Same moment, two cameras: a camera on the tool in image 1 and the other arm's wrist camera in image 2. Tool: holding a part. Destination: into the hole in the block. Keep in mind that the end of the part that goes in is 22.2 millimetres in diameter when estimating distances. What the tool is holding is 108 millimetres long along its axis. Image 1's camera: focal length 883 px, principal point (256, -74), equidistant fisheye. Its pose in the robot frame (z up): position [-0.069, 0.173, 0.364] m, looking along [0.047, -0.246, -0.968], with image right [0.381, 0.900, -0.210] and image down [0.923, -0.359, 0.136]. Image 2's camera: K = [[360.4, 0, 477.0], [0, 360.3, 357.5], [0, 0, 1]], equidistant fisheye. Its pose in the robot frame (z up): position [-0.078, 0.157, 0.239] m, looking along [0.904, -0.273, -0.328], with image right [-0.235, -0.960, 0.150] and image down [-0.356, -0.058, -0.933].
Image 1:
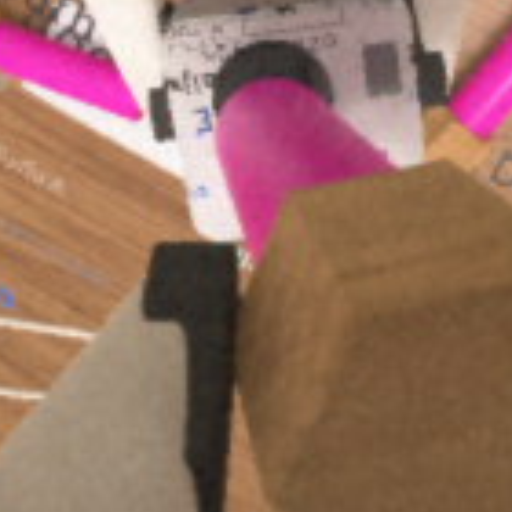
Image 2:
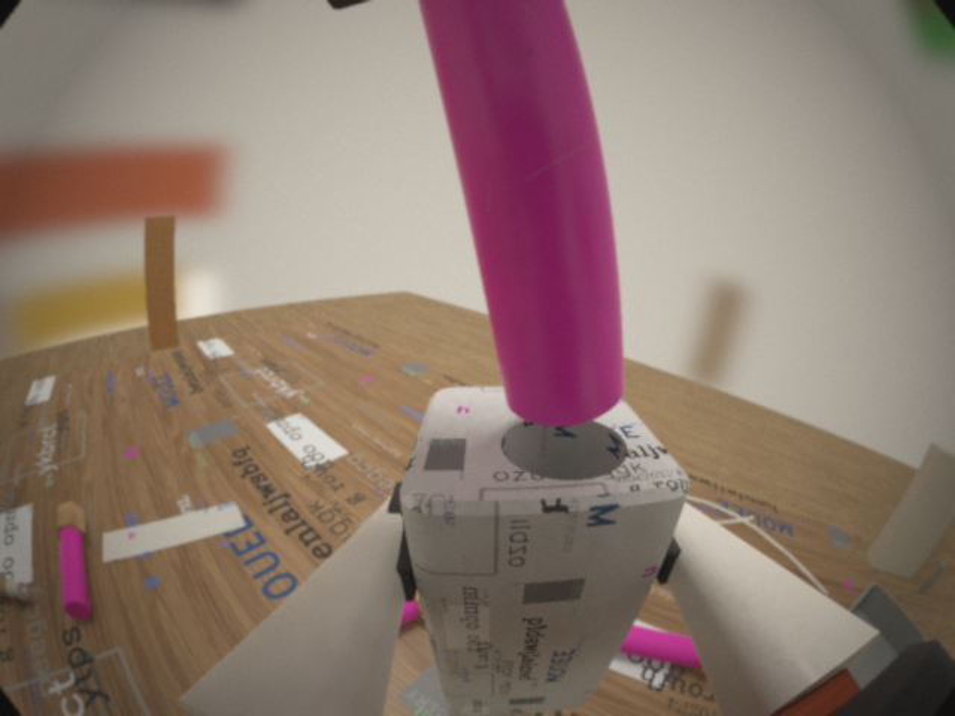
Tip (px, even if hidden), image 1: (273, 136)
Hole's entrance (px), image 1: (272, 98)
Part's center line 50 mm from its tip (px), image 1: (327, 218)
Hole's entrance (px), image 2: (564, 443)
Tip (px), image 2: (564, 393)
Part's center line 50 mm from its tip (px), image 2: (518, 108)
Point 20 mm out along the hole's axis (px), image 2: (572, 336)
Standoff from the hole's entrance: 8.0 mm
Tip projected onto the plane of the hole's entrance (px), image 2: (561, 431)
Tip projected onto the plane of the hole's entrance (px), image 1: (273, 120)
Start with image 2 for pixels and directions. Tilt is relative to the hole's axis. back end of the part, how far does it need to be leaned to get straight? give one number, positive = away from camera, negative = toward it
+11°
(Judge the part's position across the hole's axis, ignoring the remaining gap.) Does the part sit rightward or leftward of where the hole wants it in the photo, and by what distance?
Leftward, 0.7 mm
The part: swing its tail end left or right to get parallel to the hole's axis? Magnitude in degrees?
Right, 8°
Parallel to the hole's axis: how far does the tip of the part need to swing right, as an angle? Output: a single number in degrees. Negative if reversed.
-8
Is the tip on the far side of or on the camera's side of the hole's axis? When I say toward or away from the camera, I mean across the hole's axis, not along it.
Far side
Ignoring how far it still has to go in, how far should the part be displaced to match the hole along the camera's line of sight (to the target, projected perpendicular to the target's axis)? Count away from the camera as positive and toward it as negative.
-4.6 mm
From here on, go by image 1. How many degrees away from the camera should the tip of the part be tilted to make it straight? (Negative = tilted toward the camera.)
-11°
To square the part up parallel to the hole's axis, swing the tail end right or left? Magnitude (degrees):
Left, 9°
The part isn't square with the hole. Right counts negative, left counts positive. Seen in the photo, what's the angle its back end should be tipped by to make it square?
9°
